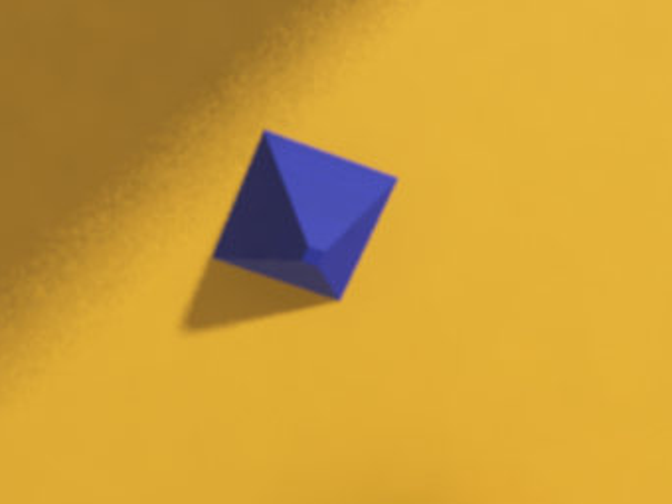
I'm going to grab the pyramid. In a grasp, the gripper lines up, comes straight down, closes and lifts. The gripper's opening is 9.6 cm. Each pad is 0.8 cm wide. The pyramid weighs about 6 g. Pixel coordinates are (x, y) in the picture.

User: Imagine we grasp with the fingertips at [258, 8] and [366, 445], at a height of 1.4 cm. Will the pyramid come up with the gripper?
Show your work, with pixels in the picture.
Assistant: Way in: clear.
The fingers overlap it by 0.6 cm from their tips.
They meet a corner or a slope.
That's too steep for friction to hold.
Answer: No.
